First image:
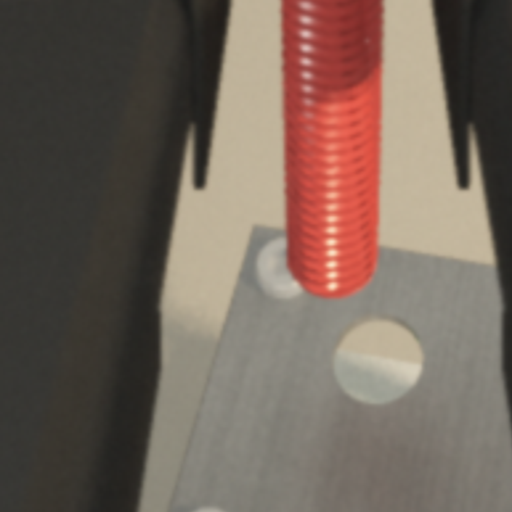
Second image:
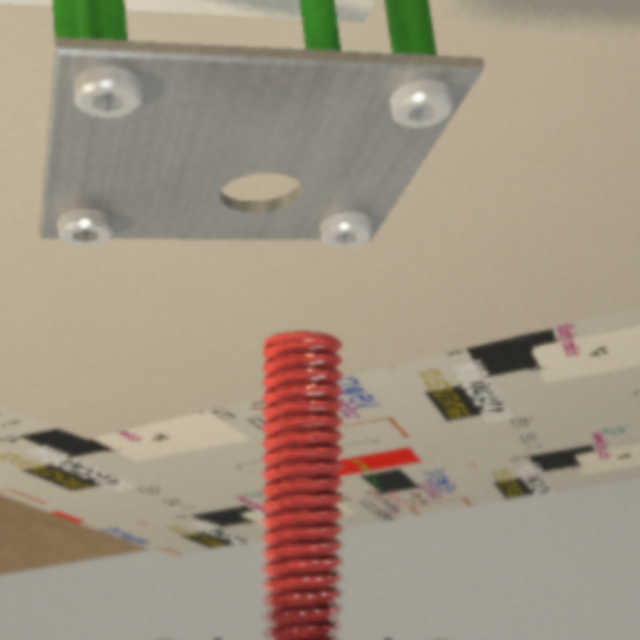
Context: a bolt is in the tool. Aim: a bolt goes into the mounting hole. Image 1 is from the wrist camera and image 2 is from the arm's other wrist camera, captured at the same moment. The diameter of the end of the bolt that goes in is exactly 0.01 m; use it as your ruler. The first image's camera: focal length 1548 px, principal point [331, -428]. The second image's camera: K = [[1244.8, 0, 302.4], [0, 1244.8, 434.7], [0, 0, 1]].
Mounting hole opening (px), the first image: [377, 357]
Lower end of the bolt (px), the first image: [332, 259]
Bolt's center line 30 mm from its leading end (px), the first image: [332, 69]
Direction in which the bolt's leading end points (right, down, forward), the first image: [0.00, 0.85, 0.52]
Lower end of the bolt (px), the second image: [302, 341]
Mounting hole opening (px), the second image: [261, 193]
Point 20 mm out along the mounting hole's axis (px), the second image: [277, 342]
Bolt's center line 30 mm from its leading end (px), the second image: [302, 588]
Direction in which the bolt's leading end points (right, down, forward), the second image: [0.00, -0.98, 0.20]
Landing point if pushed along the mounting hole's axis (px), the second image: [285, 193]
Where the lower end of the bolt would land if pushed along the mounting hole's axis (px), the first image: [350, 352]
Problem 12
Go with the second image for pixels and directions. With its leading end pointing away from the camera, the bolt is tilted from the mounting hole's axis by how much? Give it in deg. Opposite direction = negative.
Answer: -4
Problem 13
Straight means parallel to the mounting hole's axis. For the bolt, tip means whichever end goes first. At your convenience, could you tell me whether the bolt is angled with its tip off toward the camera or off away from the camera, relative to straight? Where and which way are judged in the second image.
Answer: Toward
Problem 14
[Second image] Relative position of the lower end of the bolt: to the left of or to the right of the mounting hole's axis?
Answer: Right
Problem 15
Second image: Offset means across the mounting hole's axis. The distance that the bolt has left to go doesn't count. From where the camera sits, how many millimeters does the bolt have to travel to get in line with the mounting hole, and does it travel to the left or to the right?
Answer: 3 mm, to the left
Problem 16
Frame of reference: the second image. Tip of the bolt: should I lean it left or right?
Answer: Left.
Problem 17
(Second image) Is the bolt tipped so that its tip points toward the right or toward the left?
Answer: Its tip points toward the right.
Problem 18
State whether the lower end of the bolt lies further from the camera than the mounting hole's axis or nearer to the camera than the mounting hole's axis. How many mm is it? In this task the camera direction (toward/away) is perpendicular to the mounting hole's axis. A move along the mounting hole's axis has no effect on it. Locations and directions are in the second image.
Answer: Further, 1 mm
